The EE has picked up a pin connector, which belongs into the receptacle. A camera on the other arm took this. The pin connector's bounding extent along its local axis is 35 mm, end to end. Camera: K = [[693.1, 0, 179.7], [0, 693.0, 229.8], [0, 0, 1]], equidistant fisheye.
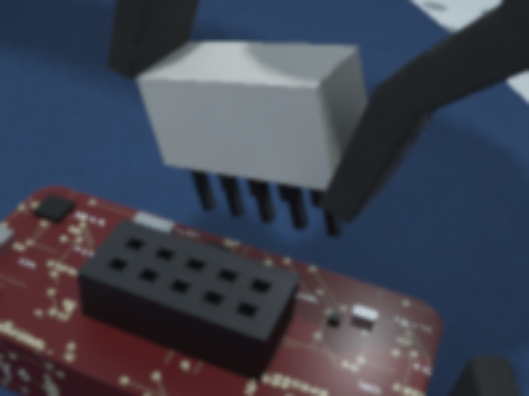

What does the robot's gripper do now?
Swing the pin connector's top 16° right and 4° to the near side, pivoting on its lower end. Roll it 11° counterclockwise, as seen from its top. Shift the pin connector 18.8 mm left and 5.0 mm to the near side. Then push it straight in.
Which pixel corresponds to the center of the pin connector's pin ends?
(278, 209)
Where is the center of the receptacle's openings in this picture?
(188, 273)
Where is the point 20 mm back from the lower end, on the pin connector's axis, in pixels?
(259, 128)
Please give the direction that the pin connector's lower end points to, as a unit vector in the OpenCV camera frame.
[0.27, 0.79, 0.54]
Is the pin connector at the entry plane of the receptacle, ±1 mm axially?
No
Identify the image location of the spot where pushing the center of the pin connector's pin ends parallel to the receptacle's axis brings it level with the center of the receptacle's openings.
(271, 264)
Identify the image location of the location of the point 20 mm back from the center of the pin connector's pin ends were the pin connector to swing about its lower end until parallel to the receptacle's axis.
(287, 129)
